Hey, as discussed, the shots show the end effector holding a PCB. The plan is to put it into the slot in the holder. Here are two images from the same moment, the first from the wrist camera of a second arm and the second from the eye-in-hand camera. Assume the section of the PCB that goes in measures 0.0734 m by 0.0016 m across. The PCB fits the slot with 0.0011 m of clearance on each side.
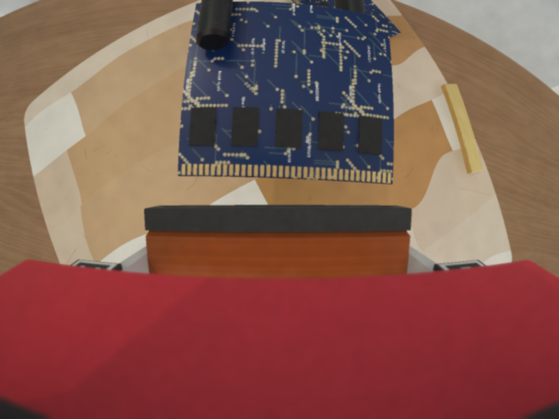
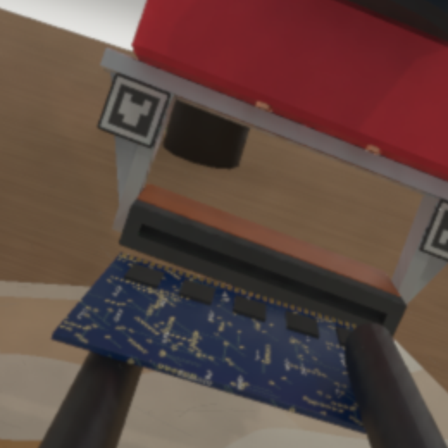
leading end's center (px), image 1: x=288, y=178
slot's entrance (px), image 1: x=277, y=206
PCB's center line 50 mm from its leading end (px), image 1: x=293, y=39
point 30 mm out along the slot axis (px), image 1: x=277, y=111
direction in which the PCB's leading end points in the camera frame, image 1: [-0.04, 0.99, 0.12]
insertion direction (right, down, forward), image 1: [0.00, 0.99, 0.11]
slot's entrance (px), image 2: x=264, y=275
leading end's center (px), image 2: x=247, y=294
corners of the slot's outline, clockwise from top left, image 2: x=141, y=223, x=387, y=313, x=382, y=325, x=137, y=235
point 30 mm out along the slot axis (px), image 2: x=267, y=309
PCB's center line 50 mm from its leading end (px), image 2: x=240, y=360
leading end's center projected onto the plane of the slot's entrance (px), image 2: x=247, y=284
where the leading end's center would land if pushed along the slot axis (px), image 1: x=288, y=205
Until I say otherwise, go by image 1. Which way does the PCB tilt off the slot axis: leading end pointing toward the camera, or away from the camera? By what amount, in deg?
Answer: away, 1°
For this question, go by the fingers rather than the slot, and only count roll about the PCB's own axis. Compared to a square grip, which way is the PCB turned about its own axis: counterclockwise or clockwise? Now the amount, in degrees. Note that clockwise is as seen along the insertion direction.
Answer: clockwise, 17°
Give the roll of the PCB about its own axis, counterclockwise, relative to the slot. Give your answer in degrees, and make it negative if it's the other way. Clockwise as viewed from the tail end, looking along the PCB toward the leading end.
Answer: 4
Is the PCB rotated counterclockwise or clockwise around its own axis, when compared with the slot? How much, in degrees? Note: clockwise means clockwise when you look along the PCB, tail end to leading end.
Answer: counterclockwise, 4°
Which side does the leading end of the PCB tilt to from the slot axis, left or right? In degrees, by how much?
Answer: left, 2°
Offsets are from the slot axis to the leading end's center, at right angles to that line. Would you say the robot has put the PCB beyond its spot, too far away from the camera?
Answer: Yes
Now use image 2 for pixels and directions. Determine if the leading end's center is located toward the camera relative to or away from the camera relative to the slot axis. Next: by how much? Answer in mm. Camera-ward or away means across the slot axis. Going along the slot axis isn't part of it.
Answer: away, 3 mm
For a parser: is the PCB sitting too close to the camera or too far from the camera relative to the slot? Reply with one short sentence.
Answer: It is too far from the camera.
